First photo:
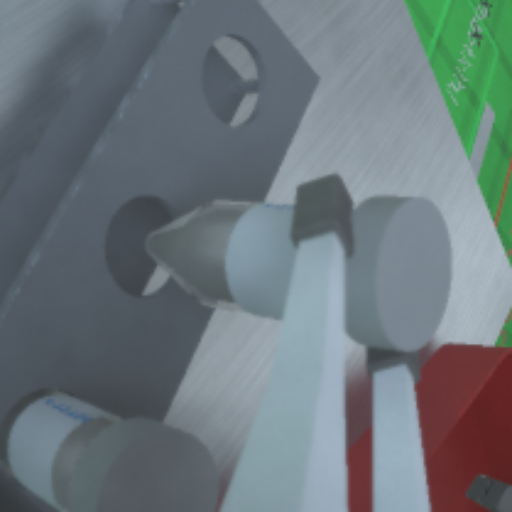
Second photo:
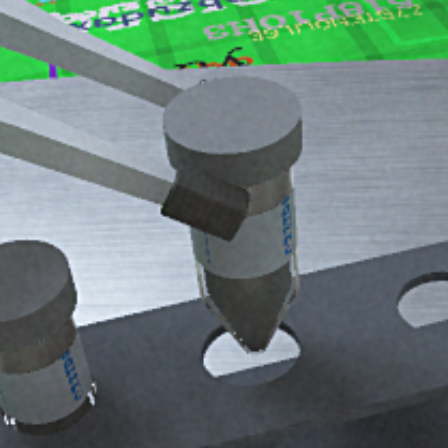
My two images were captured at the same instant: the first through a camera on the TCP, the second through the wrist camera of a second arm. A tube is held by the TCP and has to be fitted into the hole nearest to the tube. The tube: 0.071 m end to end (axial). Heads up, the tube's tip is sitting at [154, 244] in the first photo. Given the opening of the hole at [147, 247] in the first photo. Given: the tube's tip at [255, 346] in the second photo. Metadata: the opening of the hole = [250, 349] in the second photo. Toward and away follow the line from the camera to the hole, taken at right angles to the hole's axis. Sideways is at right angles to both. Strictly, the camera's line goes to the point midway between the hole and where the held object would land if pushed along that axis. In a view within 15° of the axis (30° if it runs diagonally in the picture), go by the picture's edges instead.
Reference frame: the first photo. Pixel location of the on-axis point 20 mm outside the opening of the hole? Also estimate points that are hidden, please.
[202, 254]
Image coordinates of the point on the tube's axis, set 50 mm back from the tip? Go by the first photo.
[323, 266]
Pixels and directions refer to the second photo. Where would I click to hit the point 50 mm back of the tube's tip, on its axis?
[239, 191]
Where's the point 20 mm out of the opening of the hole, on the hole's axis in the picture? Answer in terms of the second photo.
[242, 290]
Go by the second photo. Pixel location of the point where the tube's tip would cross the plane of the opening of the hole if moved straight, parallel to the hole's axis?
[255, 349]
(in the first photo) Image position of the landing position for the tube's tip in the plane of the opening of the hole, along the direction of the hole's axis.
[151, 243]
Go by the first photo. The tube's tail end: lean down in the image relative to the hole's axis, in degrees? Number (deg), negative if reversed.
1
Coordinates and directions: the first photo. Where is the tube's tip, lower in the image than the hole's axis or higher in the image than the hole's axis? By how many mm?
higher, 0.9 mm
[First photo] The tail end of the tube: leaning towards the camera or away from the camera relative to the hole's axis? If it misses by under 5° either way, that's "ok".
ok
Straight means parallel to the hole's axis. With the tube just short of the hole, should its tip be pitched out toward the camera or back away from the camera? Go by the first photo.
Back away from the camera
